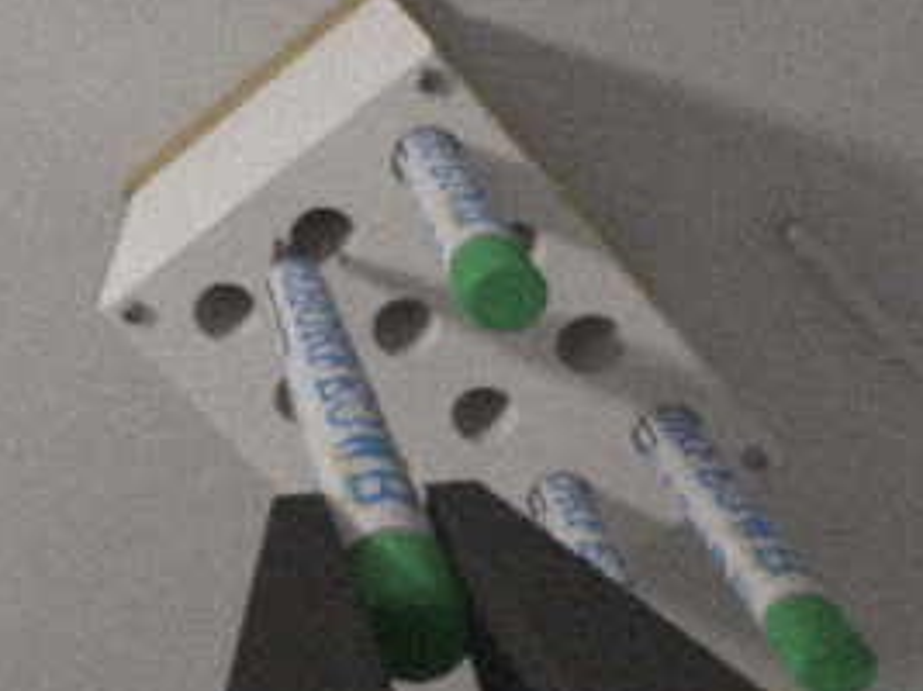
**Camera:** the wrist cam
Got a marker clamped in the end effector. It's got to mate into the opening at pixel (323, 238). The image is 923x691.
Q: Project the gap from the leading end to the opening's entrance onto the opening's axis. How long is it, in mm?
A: 2.1 mm
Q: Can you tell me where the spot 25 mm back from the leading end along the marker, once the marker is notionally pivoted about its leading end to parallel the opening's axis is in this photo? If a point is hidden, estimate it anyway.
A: (281, 295)
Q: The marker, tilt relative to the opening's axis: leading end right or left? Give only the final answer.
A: left
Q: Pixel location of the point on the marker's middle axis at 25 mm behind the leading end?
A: (297, 294)
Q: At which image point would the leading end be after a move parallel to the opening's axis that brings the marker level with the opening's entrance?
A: (277, 235)
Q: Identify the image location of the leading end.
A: (277, 239)
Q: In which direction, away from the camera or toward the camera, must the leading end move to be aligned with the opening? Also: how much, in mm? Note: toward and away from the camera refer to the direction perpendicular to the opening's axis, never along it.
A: 1.9 mm away
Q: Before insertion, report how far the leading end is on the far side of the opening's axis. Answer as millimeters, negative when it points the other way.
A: -1.9
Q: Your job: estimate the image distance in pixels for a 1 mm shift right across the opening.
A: 4.7
